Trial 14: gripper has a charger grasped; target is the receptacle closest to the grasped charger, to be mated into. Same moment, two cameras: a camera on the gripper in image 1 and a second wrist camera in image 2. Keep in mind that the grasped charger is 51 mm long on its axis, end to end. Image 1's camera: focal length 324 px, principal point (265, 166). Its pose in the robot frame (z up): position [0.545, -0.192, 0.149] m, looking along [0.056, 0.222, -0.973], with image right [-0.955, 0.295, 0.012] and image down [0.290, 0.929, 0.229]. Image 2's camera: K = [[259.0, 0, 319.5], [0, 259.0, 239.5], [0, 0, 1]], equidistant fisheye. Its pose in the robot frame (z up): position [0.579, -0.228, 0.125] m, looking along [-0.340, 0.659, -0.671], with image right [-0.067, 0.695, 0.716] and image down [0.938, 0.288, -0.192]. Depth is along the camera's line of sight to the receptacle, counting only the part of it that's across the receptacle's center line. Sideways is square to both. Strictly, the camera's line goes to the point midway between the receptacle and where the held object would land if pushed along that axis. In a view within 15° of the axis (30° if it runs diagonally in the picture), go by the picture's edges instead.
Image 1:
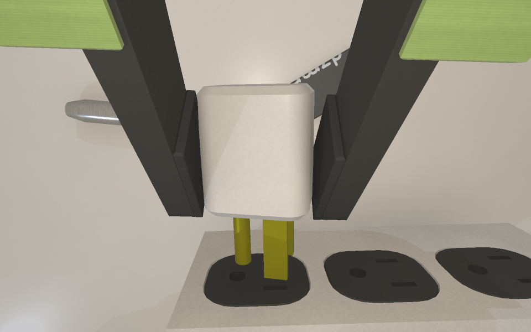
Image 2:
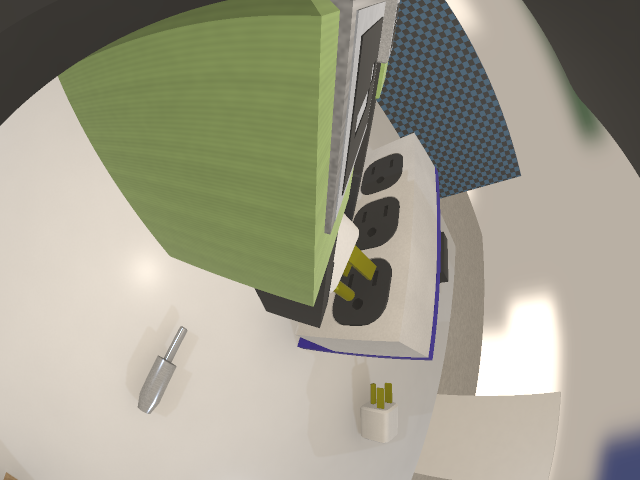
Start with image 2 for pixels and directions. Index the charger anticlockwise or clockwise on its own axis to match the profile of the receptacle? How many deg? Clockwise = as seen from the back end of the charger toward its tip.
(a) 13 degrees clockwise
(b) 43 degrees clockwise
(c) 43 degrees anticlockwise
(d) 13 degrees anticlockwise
d
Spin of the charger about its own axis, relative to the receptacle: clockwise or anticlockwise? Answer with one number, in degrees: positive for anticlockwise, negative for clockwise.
-13
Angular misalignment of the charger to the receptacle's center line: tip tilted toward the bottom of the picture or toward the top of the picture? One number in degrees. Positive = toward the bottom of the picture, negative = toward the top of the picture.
1
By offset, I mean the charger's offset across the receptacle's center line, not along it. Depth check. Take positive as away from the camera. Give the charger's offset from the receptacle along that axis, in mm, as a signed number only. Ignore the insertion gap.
+1.0
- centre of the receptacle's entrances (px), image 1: (257, 275)
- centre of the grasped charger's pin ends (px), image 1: (262, 263)
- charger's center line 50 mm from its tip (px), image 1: (257, 89)
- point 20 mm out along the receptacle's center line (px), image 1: (255, 212)
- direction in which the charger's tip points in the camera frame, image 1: [0.02, 0.96, 0.27]
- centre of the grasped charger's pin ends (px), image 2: (355, 283)
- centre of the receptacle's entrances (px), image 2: (360, 290)
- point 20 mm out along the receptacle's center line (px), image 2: (329, 268)
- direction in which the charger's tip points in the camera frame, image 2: [0.62, 0.54, 0.57]
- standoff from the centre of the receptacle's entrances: 3.8 mm
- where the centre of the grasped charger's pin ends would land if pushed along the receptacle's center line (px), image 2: (361, 287)
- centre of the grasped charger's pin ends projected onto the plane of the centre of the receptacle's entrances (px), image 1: (262, 275)
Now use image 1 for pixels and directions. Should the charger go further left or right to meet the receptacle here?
left
